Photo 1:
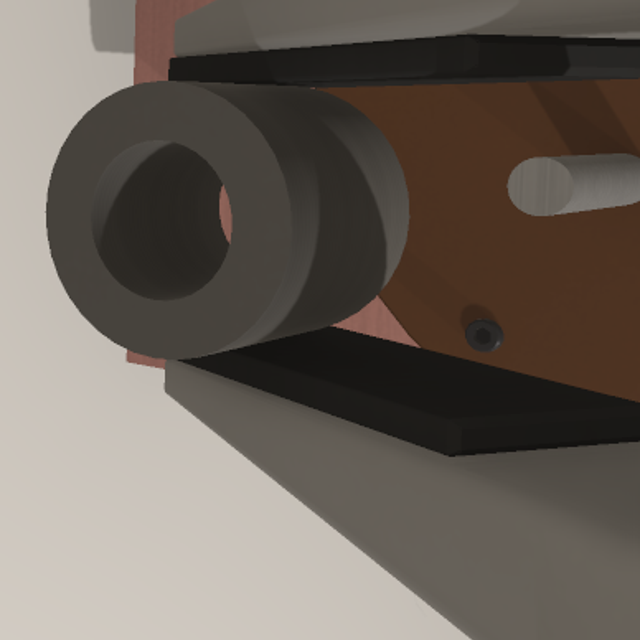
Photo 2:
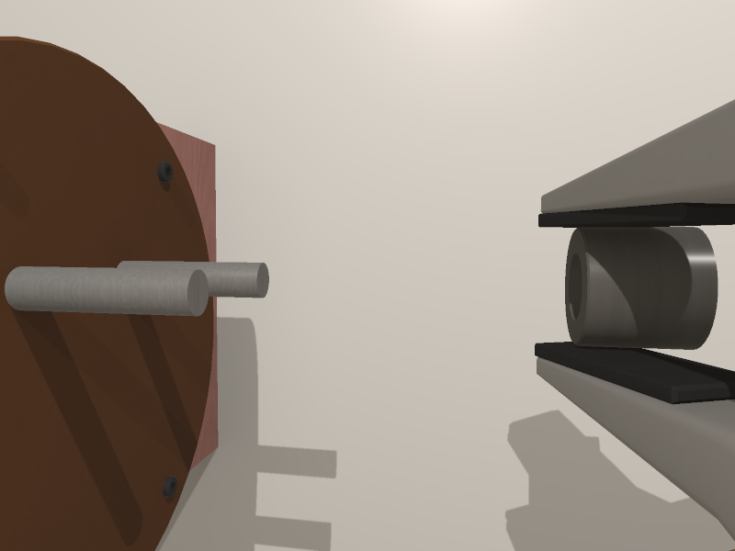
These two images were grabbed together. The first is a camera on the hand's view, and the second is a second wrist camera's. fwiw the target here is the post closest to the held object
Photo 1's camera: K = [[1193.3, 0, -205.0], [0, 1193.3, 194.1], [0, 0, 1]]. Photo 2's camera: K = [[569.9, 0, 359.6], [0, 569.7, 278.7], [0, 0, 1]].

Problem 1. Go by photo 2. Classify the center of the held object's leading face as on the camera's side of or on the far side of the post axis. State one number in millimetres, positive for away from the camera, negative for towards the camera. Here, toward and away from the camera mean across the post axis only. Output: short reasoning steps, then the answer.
Photo 2: leading end at (575, 286), post at (263, 280)
Photo 1: leading end at (284, 208), post at (540, 186)
Let g be the gap along the axis, d the offset away from photo 2's camera, and s the offset downward in photo 2
s ≈ 0.0 mm
In photo 2 it looks 49.8 mm out along the axis: 0.94 g + 0.34 d = 49.8
In photo 1 it looks 17.0 mm out along the axis: 0.31 g + 0.93 d - 0.21 s = 17.0
Solving: g = 52.7 mm, d = 0.7 mm
Final answer: +0.7
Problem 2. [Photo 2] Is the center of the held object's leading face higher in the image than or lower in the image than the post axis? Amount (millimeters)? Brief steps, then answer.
Leading end at (575, 286), post at (263, 280)
Gap along the axis ≈ 52.7 mm
Pushed straight on, it lands at (264, 280)
Its miss has a component of 0.3 px up in the image
Scale that way ≈ 5.63 px/mm
Offset = 0.3 / 5.63 = 0.1 mm
Final answer: Higher, 0.1 mm
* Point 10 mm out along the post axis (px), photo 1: (503, 190)
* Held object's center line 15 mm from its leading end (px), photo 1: (176, 218)
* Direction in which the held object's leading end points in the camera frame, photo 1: [0.76, -0.04, 0.64]
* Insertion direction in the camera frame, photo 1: [0.77, -0.04, 0.64]
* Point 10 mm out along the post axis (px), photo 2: (318, 281)
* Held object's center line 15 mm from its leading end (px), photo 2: (675, 288)
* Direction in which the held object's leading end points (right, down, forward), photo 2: [-0.98, -0.02, 0.18]
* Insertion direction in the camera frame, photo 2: [-0.98, -0.02, 0.18]
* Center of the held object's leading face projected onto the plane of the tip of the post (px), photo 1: (532, 186)
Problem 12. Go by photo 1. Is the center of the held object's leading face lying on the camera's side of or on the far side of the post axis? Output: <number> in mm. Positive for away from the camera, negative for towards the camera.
+0.7
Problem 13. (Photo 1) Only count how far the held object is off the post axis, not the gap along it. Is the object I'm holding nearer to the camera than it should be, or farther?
It's farther than it should be.
